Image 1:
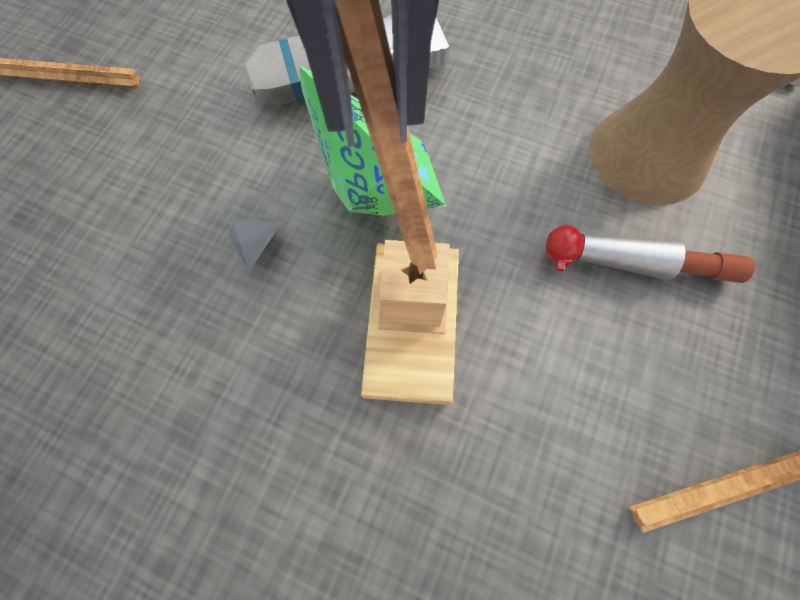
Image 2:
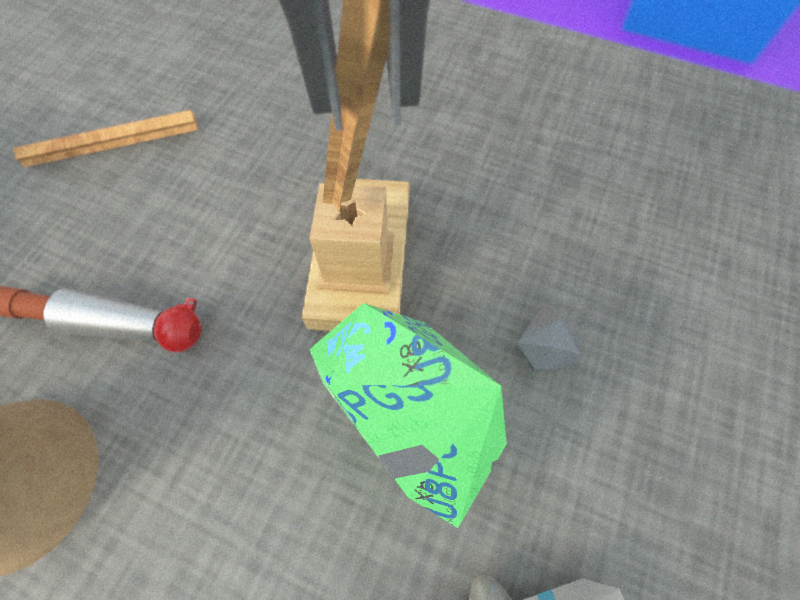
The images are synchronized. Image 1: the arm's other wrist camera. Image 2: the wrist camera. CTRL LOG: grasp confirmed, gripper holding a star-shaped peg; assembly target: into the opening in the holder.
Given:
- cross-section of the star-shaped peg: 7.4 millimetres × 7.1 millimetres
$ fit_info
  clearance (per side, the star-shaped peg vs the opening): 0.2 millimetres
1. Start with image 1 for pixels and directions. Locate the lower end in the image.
(425, 263)
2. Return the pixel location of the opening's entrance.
(415, 271)
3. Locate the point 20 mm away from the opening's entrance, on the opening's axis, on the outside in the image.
(416, 239)
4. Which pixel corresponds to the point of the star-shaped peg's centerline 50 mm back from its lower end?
(377, 90)
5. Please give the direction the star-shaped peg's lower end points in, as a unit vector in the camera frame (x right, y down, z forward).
[0.21, 0.52, 0.83]
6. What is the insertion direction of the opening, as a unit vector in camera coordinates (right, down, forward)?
[0.02, 0.31, 0.95]
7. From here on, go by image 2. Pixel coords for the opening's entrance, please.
(348, 212)
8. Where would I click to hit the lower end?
(335, 197)
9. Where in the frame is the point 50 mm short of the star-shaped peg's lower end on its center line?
(357, 70)
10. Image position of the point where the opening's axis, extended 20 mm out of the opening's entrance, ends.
(340, 161)
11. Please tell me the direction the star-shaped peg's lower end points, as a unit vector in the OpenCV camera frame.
[-0.19, 0.18, 0.97]
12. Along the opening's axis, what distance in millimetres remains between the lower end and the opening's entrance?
6.2 mm
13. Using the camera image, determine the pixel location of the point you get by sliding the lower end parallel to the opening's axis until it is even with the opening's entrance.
(338, 211)
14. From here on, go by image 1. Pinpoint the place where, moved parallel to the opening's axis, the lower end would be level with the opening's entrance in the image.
(424, 271)
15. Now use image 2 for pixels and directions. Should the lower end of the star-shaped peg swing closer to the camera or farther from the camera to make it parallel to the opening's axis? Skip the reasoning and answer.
closer
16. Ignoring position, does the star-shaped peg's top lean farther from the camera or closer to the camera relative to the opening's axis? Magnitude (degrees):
closer, 15.7°
